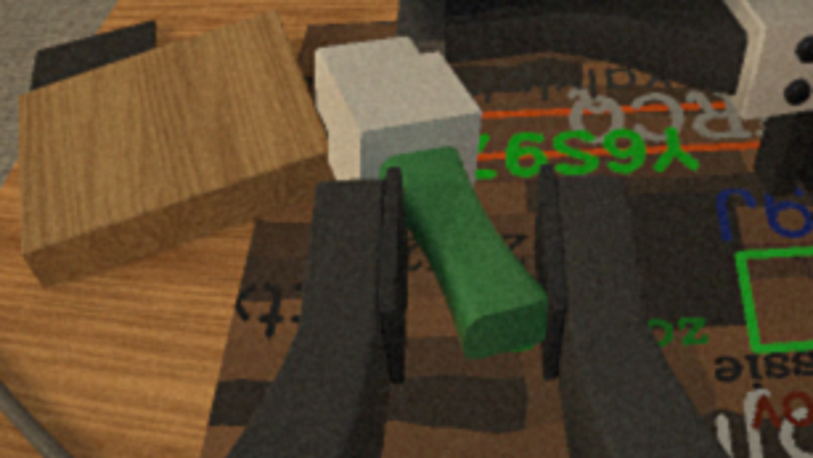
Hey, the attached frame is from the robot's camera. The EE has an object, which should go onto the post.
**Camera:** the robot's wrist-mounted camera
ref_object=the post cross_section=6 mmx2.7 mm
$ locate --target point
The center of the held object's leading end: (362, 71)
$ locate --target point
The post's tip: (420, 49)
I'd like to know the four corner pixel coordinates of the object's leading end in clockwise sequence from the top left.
(314, 47), (409, 34), (406, 93), (315, 107)
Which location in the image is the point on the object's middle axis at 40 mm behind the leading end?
(491, 296)
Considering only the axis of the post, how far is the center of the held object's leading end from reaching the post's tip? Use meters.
0.003 m
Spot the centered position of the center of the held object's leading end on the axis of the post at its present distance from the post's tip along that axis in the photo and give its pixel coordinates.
(420, 62)
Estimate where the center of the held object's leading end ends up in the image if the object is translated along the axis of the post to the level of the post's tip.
(363, 58)
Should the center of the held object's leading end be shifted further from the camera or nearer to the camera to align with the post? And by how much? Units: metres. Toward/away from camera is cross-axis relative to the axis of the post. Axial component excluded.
nearer, 0.002 m
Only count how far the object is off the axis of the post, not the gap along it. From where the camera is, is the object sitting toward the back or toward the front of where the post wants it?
back
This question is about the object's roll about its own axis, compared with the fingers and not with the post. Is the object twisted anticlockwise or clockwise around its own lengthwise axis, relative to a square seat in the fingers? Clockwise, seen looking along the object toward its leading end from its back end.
clockwise
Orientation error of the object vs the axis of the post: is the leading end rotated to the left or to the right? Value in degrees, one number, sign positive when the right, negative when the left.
-20.4
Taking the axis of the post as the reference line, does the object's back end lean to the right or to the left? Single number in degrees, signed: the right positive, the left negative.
20.4
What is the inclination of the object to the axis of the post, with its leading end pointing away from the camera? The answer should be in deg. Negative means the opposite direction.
7.9
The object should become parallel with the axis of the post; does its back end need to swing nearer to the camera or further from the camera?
further
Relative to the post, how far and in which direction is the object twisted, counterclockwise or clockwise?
It's twisted 6.7° clockwise.
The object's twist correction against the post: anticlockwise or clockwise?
The twist correction is anticlockwise.
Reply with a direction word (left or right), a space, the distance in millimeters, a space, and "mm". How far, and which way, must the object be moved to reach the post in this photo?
right 7 mm
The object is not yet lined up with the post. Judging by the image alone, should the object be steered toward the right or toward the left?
Toward the right
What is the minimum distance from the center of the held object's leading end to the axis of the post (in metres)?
0.007 m
